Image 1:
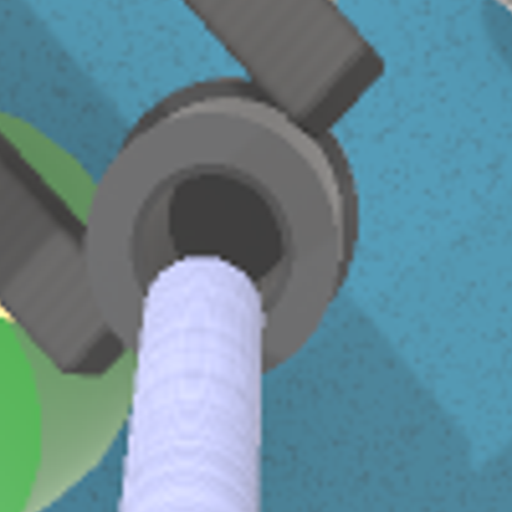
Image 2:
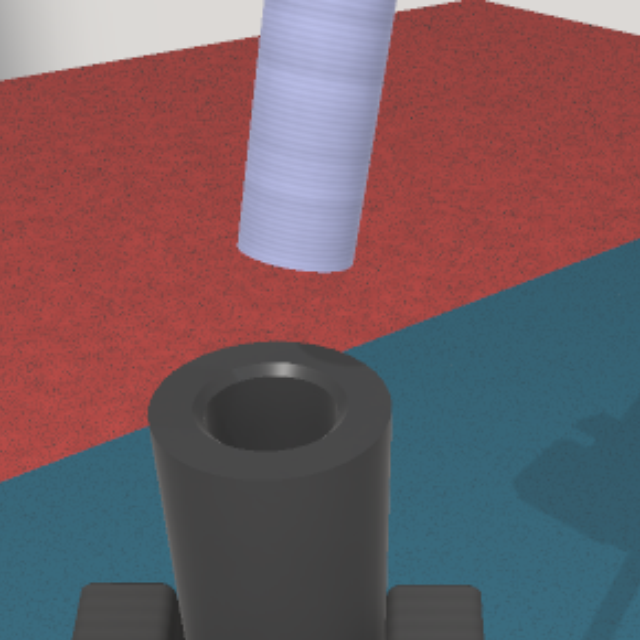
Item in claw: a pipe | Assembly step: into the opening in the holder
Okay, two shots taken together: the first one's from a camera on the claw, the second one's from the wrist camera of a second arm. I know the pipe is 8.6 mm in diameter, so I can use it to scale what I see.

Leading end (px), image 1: [203, 316]
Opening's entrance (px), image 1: [212, 251]
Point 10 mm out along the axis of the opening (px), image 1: [204, 265]
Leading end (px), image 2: [295, 253]
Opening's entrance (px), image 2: [270, 404]
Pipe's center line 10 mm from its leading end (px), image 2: [315, 108]
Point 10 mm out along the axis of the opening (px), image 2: [262, 290]
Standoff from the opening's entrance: 12 mm
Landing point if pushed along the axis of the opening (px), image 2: [301, 388]
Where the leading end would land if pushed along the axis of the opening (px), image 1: [212, 297]

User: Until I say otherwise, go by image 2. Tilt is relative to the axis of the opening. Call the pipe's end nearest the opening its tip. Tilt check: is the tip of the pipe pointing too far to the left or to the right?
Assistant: left

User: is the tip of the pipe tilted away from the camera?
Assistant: no

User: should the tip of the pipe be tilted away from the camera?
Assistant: yes

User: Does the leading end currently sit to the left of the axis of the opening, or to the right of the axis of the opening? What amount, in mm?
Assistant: Right, 3 mm

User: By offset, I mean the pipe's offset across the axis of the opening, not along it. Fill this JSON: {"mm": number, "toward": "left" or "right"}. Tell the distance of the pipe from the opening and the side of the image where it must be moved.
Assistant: {"mm": 3, "toward": "left"}

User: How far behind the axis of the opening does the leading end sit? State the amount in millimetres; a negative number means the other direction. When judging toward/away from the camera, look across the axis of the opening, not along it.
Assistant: +2
